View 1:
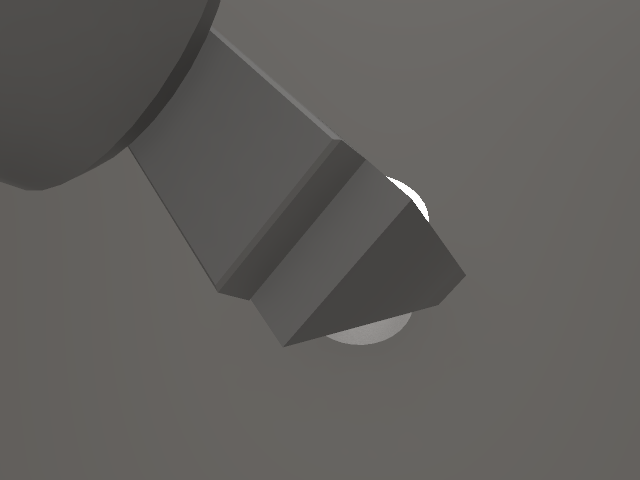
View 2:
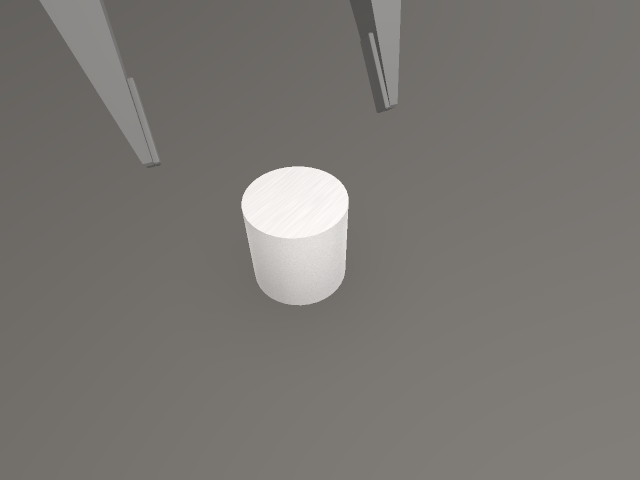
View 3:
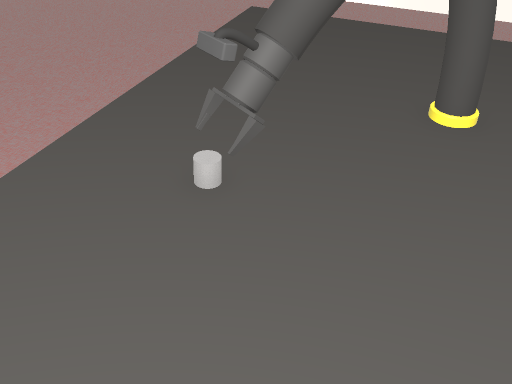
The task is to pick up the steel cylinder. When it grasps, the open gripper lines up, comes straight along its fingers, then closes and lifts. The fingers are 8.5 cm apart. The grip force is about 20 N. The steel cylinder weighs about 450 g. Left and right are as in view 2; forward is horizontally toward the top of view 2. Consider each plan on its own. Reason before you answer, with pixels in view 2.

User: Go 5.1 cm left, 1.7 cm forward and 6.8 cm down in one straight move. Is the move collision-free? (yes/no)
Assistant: Path of the gripper's tip: (278, 135) to (193, 232)
Height above the table: 6.4 cm to -0.4 cm
After 7.9 cm, a finger hits the table at (280, 202).
Answer: no

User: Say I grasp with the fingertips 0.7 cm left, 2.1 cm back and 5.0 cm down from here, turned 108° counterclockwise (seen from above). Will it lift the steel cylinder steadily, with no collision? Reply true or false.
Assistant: Open fingertips: (216, 213) and (336, 333)
Their height above the table: 1.4 cm
Way in: clear.
The fingers overlap it by 1.2 cm from their tips.
They meet a corner or a slope.
That's too steep for friction to hold.
Answer: false

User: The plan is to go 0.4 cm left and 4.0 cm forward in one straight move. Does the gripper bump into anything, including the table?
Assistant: Path of the gripper's tip: (278, 135) to (274, 83)
Height above the table: 6.4 cm to 6.4 cm
Nothing is in the way.
Answer: No

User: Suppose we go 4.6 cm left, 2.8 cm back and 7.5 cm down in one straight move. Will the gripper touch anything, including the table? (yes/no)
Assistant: Path of the gripper's tip: (278, 135) to (187, 313)
Height above the table: 6.4 cm to -1.0 cm
After 3.9 cm, a finger hits the steel cylinder at (335, 190).
Answer: yes
